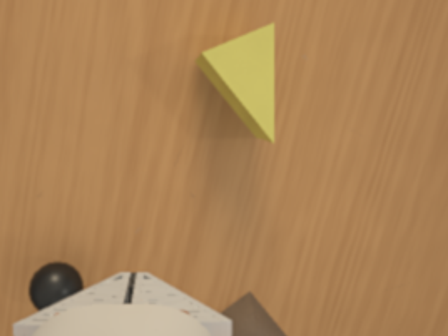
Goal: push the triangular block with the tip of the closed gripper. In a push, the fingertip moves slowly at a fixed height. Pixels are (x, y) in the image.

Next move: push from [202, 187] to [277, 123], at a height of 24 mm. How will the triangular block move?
It slides, and turns counterclockwise by about 35° (seen from above).
